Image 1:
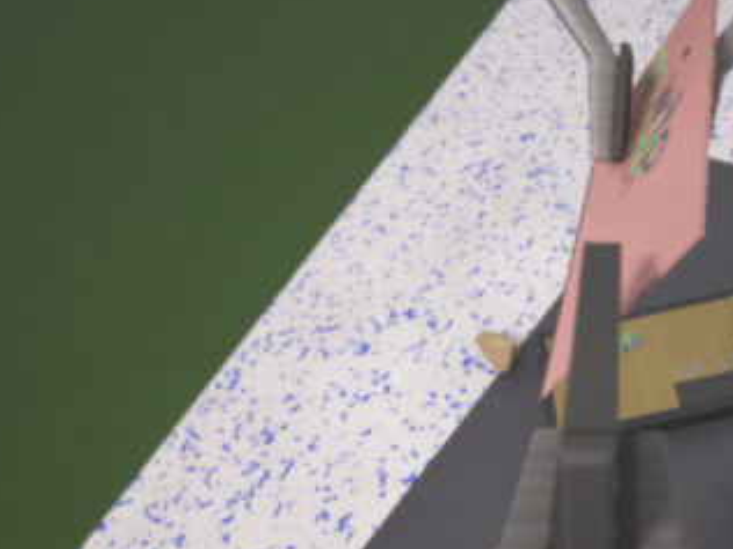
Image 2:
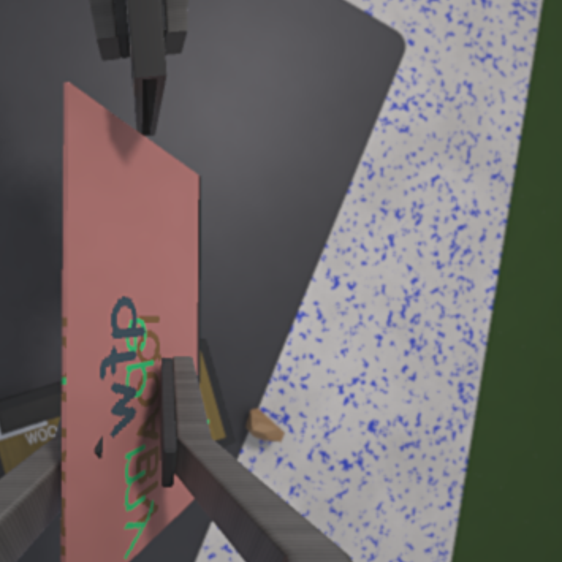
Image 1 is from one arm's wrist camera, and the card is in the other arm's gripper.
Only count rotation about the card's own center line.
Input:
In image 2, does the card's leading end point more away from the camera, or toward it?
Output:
Away
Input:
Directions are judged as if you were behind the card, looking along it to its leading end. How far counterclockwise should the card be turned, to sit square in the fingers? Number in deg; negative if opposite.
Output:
-30
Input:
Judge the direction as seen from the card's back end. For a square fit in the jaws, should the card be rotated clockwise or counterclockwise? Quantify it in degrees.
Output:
Clockwise, 30°
